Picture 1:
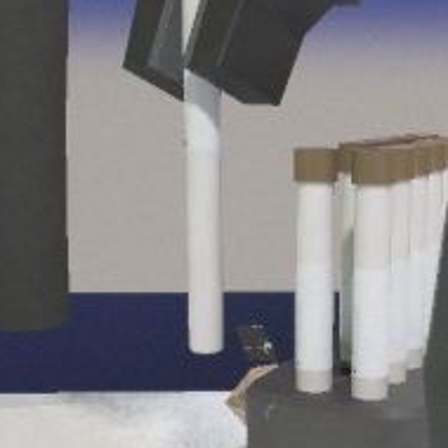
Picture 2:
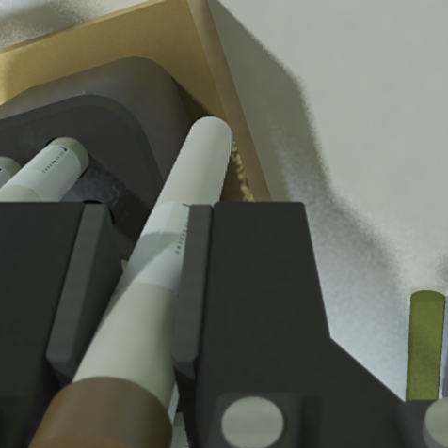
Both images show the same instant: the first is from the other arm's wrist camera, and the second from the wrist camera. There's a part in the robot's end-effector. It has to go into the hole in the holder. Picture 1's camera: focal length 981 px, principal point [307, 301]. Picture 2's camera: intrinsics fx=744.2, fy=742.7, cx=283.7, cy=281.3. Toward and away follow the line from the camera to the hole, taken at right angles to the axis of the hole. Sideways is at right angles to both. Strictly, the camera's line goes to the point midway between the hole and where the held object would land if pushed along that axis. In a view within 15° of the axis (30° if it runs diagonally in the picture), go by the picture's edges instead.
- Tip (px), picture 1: [206, 349]
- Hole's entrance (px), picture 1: [335, 371]
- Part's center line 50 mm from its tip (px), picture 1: [203, 144]
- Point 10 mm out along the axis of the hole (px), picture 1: [336, 331]
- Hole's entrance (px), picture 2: [92, 220]
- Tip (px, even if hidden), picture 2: [211, 137]
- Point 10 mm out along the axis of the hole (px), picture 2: [80, 238]
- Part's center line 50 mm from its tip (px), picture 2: [177, 234]
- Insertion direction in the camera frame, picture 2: [0.00, -0.43, 0.90]
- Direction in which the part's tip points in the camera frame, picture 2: [0.00, -0.43, 0.90]
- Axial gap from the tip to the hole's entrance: 0.49 cm
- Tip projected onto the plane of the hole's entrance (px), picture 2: [213, 131]
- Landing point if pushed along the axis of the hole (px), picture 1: [207, 368]
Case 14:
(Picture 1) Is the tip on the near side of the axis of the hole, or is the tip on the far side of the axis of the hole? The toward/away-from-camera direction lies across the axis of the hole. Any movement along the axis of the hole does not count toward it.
Far side
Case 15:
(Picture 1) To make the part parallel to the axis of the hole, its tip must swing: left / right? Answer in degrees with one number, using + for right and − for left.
0
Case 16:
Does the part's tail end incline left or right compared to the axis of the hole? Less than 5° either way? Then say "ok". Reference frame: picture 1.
ok
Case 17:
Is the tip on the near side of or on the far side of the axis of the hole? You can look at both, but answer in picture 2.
Near side
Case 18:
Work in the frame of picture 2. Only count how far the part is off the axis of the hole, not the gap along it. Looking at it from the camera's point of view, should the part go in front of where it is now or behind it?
behind
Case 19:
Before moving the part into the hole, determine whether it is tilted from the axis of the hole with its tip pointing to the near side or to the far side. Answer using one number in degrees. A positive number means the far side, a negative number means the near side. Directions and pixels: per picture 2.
0
